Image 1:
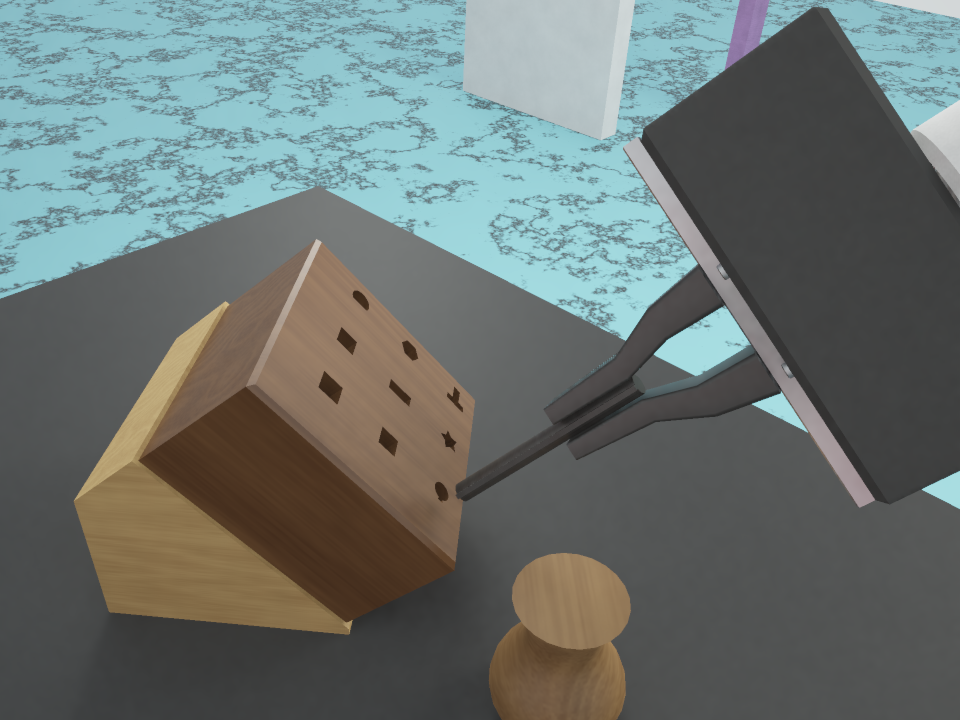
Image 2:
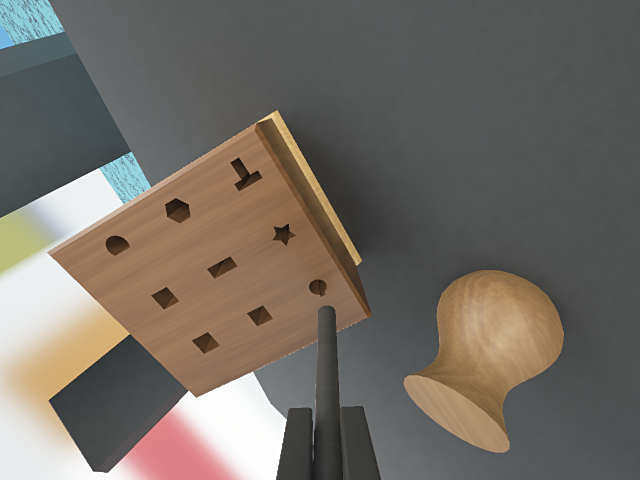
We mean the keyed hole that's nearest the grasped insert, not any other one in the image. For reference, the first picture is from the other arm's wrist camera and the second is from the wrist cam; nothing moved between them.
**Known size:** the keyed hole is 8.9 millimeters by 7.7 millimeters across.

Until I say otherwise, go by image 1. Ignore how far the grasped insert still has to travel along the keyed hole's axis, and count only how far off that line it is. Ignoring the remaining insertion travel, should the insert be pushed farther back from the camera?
Yes.
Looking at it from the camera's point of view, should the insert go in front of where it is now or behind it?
behind
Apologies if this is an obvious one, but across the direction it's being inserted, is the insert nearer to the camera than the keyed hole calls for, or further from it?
nearer
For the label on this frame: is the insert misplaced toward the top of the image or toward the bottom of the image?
Bottom
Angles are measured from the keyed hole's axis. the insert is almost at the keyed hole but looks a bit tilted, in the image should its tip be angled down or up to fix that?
its tip should be angled up.
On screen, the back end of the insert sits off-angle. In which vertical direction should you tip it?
Down
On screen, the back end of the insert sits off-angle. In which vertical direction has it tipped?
Up
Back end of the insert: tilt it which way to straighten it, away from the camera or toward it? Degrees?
Away from the camera, 3°
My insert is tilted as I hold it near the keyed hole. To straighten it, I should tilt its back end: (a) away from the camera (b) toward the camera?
a
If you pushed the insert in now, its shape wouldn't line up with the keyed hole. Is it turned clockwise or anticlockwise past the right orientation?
It's turned clockwise past it.
